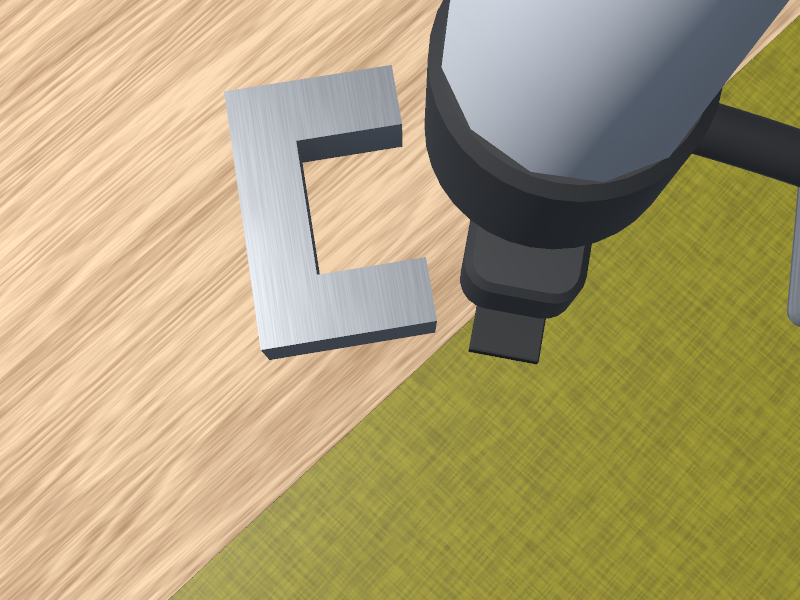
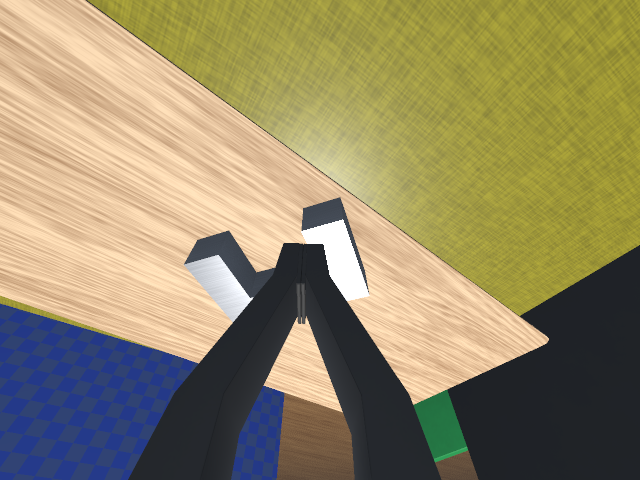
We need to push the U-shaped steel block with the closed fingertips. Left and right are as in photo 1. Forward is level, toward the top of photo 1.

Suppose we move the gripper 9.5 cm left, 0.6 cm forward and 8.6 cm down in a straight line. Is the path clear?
No
